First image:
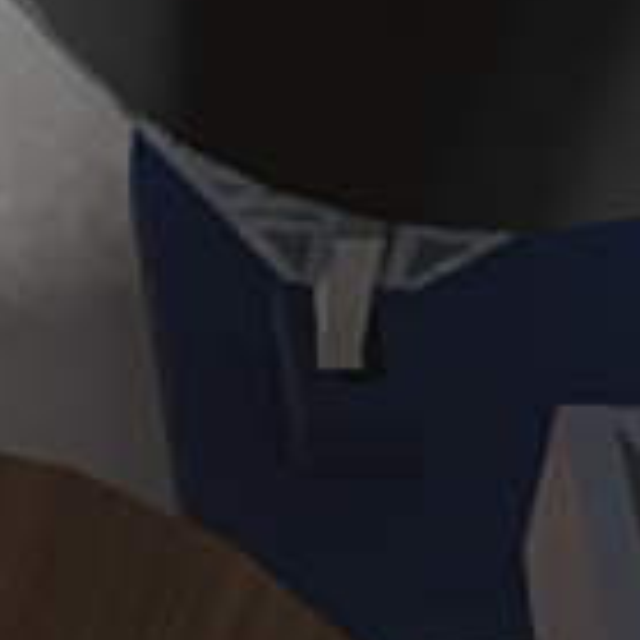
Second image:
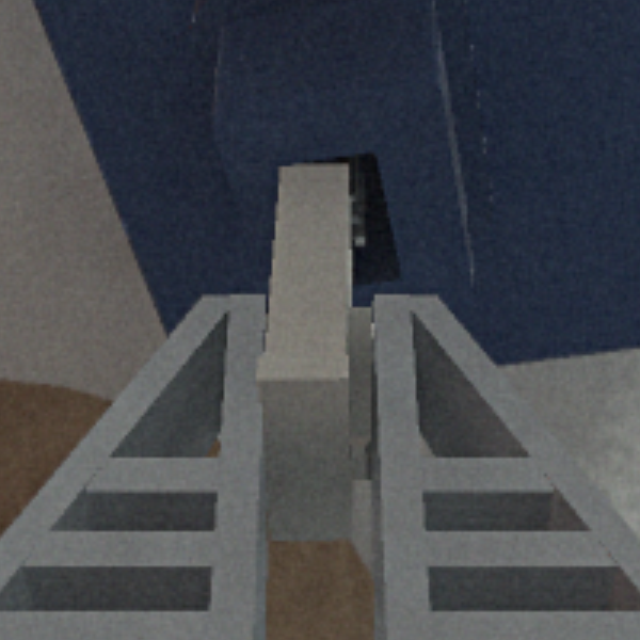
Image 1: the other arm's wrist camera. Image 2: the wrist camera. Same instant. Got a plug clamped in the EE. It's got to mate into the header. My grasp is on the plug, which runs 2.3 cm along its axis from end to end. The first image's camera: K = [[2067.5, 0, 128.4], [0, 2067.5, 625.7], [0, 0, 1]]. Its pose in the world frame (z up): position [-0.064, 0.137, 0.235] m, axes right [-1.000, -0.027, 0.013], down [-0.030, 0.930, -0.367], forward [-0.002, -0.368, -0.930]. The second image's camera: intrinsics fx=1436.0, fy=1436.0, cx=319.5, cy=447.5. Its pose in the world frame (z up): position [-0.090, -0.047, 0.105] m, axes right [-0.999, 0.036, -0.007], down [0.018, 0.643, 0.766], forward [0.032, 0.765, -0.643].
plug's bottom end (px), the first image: (336, 330)
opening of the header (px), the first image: (356, 335)
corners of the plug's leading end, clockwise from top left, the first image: (315, 292), (354, 292), (358, 370), (318, 369)
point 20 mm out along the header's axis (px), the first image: (378, 240)
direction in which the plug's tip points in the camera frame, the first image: [0.00, 0.49, 0.87]
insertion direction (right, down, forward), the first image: [-0.01, 0.37, 0.93]
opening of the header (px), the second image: (352, 223)
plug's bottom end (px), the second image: (318, 232)
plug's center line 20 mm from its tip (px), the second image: (309, 423)
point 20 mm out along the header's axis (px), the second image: (354, 444)
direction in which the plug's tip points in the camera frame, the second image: [0.03, -0.67, 0.74]
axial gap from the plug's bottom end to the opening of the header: 0.0009 m
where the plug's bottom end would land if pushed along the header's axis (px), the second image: (318, 223)
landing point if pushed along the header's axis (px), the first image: (335, 334)

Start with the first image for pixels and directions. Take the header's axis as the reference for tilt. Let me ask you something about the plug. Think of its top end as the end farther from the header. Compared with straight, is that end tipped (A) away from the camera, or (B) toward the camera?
A

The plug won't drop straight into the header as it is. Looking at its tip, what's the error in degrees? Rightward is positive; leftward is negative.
+2.3°

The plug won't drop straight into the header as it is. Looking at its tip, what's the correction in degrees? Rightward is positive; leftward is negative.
-2.3°

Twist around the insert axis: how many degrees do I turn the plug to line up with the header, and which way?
8.8°, counterclockwise

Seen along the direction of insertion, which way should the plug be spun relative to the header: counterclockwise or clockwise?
It should be spun counterclockwise.

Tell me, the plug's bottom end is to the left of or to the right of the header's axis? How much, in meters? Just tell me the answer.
left, 0.0023 m

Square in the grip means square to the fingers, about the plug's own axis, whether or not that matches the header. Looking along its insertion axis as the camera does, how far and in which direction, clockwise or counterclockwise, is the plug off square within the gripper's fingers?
It's 2.3° counterclockwise off square in the fingers.

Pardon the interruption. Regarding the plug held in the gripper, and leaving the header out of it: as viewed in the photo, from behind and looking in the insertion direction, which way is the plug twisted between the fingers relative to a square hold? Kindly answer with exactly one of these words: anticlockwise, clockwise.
anticlockwise

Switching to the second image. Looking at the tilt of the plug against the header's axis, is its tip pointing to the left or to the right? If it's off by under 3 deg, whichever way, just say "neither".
neither
